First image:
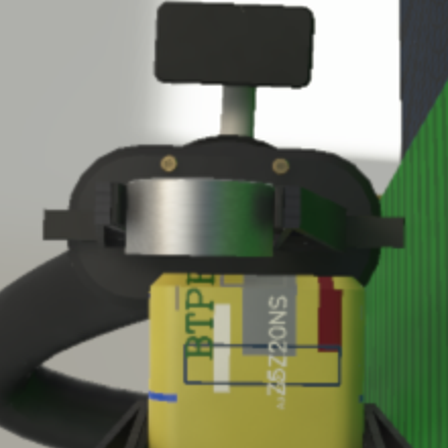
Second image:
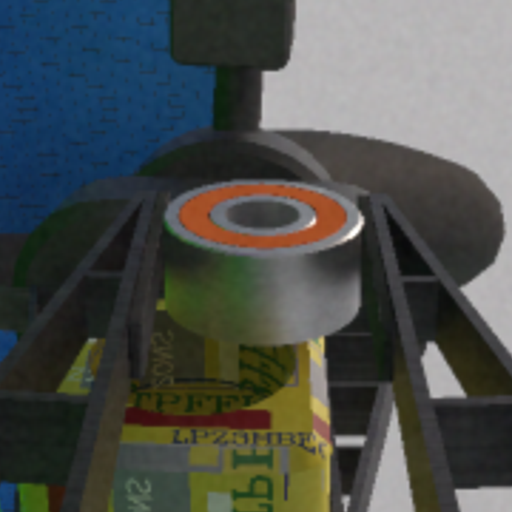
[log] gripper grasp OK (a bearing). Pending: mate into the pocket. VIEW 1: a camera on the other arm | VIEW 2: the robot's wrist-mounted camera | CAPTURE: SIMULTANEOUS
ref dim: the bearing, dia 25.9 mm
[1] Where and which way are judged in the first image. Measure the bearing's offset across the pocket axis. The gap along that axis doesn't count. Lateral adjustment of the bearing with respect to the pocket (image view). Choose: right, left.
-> Right
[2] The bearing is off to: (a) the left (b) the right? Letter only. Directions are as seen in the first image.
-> a
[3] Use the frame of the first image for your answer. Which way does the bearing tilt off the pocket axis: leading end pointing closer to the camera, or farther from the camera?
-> Farther
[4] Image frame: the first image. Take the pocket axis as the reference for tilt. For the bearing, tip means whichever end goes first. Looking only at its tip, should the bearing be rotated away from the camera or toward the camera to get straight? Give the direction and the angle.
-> Toward the camera, 3°
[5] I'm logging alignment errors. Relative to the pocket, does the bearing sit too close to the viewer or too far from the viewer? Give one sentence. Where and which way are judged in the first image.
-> It sits too close to the viewer.
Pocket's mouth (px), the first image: (249, 277)
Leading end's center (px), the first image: (199, 255)
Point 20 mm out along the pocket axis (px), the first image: (251, 170)
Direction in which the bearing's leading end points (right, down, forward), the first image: [-0.02, 1.00, 0.03]
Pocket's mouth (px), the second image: (192, 357)
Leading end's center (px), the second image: (262, 300)
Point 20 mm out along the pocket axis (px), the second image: (190, 217)
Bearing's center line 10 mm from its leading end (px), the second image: (262, 231)
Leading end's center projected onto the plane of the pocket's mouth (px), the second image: (261, 322)
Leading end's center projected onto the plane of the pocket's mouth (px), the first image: (198, 275)
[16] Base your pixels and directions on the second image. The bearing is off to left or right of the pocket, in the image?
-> Right
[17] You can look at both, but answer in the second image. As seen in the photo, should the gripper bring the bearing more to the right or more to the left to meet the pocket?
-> It should bring it more to the left.
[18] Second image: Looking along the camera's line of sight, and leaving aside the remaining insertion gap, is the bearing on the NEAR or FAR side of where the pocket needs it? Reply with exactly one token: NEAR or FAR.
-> FAR
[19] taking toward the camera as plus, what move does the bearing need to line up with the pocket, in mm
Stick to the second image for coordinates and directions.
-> +9.2 mm
